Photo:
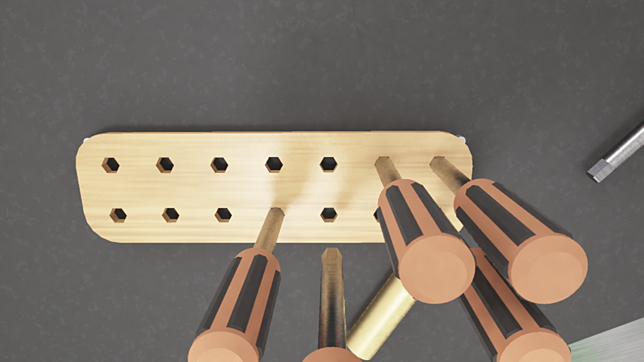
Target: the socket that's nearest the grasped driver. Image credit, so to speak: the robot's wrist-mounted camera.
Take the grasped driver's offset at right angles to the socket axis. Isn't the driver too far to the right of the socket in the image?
Yes
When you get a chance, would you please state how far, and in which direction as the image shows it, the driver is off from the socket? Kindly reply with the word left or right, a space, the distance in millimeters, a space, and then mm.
right 1.6 mm
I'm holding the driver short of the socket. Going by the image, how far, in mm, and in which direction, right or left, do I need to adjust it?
1.6 mm, left
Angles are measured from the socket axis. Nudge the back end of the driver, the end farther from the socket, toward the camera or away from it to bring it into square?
Toward the camera
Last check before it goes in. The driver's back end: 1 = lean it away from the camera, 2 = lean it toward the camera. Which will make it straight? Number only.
2
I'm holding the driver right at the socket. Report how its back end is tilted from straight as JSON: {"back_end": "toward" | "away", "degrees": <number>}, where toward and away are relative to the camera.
{"back_end": "away", "degrees": 2}
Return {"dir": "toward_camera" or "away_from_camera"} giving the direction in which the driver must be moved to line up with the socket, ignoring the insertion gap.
{"dir": "toward_camera"}
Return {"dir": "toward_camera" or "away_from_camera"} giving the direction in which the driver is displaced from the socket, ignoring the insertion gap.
{"dir": "away_from_camera"}
